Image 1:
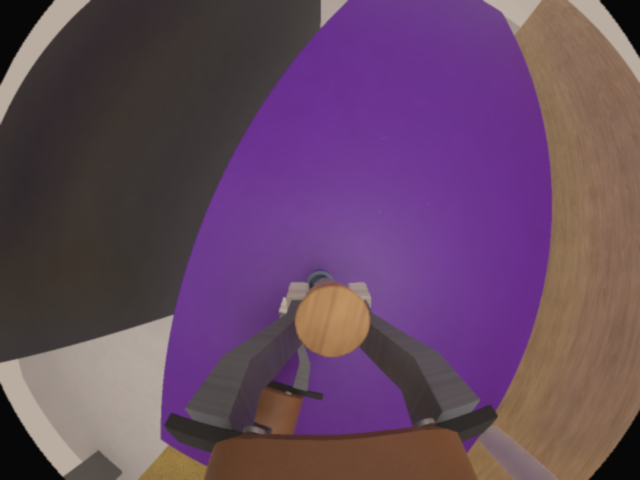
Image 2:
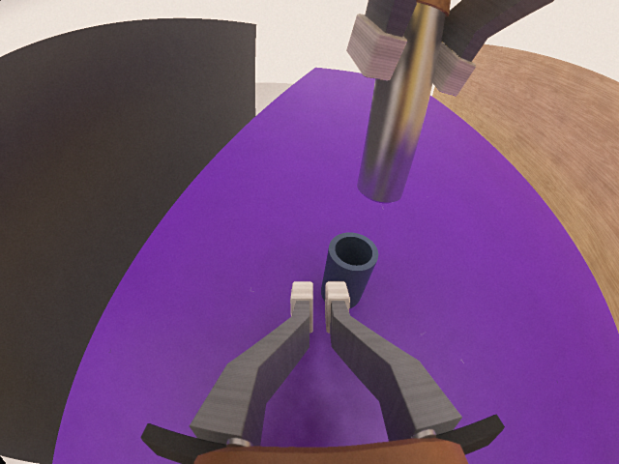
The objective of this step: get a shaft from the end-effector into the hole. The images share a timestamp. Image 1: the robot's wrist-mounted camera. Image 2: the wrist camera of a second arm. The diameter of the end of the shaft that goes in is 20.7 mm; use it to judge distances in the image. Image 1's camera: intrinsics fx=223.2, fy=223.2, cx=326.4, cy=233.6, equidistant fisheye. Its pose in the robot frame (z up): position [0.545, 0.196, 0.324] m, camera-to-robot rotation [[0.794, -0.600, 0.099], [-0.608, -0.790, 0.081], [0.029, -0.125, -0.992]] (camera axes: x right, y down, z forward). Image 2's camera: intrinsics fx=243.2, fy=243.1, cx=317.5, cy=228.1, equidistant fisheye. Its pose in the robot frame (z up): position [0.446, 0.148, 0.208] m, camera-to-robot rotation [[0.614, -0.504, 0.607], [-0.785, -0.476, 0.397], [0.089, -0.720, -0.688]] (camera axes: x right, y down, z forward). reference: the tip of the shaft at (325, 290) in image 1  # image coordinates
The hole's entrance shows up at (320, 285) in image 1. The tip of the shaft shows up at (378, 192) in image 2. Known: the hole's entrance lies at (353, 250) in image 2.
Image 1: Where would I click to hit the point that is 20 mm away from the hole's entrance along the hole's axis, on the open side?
(320, 287)
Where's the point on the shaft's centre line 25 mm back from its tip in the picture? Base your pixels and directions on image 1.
(326, 294)
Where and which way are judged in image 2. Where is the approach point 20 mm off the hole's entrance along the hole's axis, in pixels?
(361, 223)
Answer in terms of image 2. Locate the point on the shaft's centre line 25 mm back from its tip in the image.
(391, 140)
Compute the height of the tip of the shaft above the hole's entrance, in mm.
38.6
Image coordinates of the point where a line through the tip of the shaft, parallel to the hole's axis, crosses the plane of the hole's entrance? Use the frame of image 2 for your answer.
(361, 249)
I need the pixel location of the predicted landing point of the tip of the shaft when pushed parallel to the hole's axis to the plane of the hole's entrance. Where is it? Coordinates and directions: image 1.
(324, 285)
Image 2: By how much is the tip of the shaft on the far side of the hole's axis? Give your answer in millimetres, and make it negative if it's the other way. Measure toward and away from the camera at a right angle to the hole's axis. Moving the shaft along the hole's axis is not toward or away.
2.1
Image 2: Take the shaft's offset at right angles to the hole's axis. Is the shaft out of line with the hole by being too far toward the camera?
No
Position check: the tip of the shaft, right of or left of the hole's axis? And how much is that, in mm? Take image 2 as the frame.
3.7 mm right
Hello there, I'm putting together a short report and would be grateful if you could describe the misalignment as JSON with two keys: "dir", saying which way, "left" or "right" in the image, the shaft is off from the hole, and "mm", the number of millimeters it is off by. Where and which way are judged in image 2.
{"dir": "right", "mm": 3.7}
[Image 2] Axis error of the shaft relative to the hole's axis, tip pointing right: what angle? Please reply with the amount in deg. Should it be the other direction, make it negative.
1
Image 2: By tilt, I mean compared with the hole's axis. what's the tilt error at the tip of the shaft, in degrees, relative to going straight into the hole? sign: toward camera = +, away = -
+2°
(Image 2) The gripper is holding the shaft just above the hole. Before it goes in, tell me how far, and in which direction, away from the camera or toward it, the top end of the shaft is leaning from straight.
2 degrees, away from the camera
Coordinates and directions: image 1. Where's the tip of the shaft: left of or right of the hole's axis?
right
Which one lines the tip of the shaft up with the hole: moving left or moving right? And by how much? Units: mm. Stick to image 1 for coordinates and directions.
4.2 mm left
